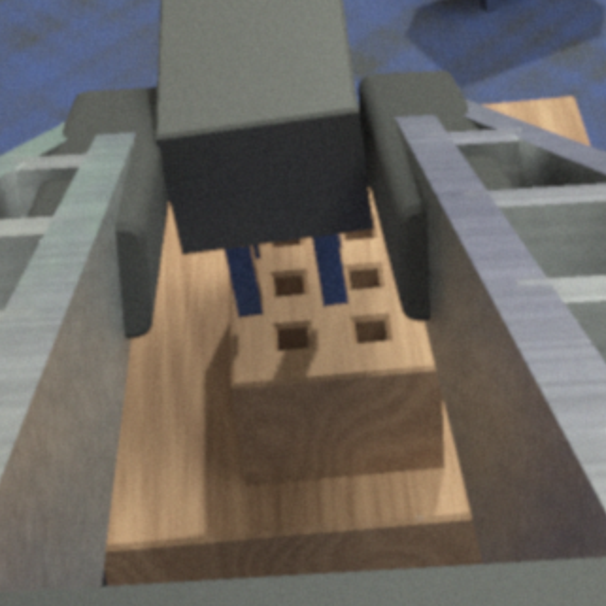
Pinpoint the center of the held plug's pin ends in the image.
(288, 246)
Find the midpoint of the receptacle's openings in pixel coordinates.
(326, 279)
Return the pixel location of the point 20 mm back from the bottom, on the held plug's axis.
(258, 80)
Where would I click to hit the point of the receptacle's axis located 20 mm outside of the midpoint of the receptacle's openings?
(312, 127)
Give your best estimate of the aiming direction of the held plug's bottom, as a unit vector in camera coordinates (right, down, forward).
[0.14, 0.79, 0.60]
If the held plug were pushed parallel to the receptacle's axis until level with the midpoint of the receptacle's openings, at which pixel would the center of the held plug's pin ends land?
(297, 326)
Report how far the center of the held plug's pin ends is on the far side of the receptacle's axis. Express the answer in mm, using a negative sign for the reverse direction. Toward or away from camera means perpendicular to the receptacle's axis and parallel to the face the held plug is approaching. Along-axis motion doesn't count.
-6.7
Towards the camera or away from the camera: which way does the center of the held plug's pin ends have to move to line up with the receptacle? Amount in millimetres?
away, 6.7 mm
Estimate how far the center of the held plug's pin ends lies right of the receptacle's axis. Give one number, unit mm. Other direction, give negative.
-3.4
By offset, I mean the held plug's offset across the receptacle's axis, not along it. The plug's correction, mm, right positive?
3.4 mm
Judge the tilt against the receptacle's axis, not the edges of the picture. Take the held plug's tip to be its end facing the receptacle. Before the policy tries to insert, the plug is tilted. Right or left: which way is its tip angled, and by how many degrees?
Right, 3 degrees
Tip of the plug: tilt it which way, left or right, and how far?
3° to the left
